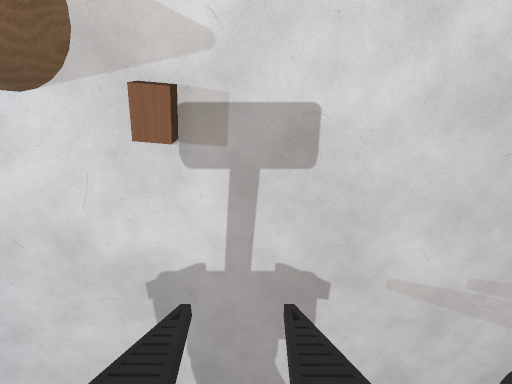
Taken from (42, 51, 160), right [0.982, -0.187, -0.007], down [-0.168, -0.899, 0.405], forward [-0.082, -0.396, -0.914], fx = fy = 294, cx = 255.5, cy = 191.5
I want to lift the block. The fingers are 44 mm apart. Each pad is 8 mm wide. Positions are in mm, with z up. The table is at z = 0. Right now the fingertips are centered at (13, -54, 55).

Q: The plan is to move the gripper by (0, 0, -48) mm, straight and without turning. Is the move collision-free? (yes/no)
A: yes

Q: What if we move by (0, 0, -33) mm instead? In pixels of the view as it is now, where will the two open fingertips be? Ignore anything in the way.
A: (203, 265) and (279, 266)

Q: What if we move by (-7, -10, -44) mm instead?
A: (199, 269) and (269, 269)

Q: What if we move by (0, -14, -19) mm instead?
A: (205, 301) and (284, 301)
